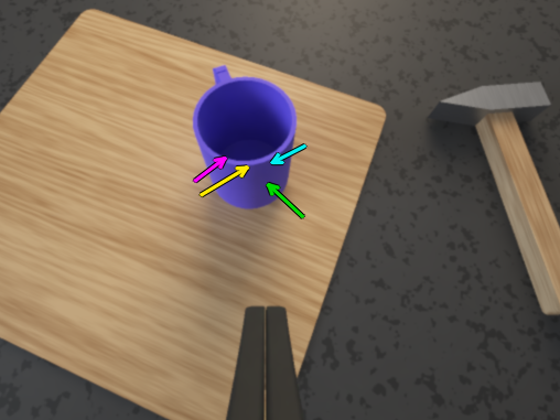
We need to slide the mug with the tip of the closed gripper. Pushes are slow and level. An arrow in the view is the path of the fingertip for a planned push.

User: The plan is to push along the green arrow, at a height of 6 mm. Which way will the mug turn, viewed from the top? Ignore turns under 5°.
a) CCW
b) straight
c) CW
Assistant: b
